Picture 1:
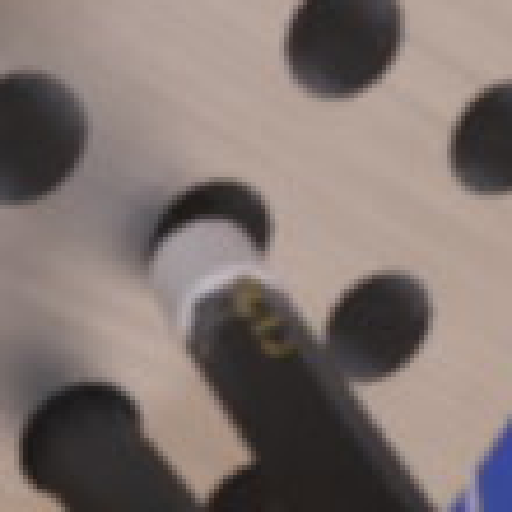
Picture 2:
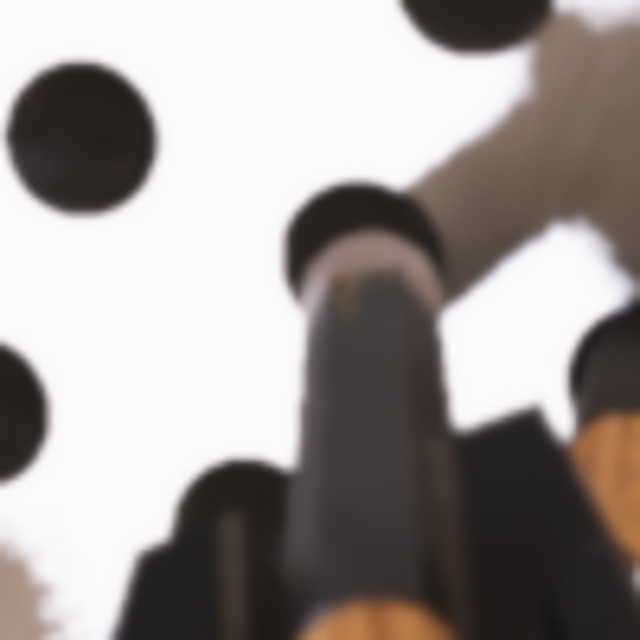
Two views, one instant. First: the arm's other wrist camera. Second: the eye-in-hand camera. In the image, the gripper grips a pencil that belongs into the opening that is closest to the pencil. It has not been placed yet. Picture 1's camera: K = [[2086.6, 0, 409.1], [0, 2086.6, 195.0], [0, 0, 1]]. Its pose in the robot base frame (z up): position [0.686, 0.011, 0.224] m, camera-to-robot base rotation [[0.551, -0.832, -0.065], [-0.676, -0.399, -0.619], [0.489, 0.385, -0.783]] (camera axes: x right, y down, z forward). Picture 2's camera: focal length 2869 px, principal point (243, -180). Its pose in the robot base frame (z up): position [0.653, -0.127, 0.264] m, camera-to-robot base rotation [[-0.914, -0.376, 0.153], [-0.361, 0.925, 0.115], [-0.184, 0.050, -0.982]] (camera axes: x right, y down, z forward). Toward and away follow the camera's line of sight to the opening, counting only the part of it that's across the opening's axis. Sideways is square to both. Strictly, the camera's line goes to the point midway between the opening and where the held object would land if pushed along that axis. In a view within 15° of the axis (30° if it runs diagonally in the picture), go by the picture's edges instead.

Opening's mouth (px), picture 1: (211, 240)
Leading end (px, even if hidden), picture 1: (196, 260)
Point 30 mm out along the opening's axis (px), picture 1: (393, 415)
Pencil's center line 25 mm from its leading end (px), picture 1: (321, 452)
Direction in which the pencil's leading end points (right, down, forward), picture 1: [-0.43, -0.51, 0.74]
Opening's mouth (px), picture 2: (360, 259)
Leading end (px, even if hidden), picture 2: (371, 298)
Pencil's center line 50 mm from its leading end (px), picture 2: (378, 565)
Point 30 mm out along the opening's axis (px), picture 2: (278, 373)
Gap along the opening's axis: 2 mm
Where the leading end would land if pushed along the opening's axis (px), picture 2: (375, 292)
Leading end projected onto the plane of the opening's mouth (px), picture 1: (186, 250)

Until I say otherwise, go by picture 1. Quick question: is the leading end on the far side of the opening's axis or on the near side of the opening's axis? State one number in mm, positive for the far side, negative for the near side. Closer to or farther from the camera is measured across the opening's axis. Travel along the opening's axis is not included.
-1

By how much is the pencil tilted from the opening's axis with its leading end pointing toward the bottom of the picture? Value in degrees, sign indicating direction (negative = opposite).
-8
